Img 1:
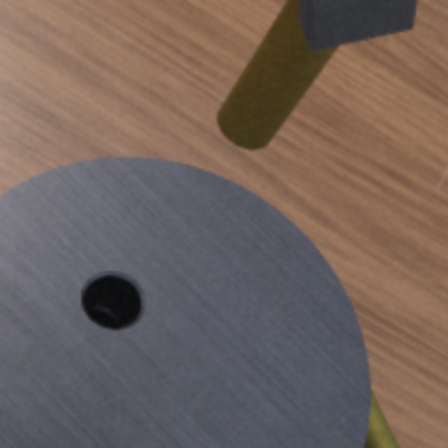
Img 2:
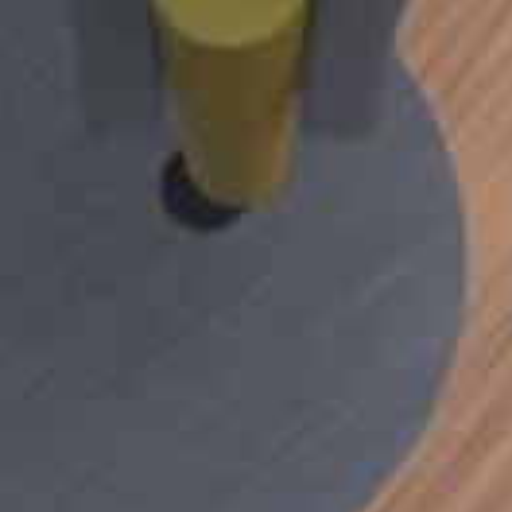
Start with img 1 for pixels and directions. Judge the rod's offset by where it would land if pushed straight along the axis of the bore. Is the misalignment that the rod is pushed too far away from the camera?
Yes
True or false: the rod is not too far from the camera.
False
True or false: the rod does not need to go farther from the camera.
True
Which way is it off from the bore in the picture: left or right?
Right
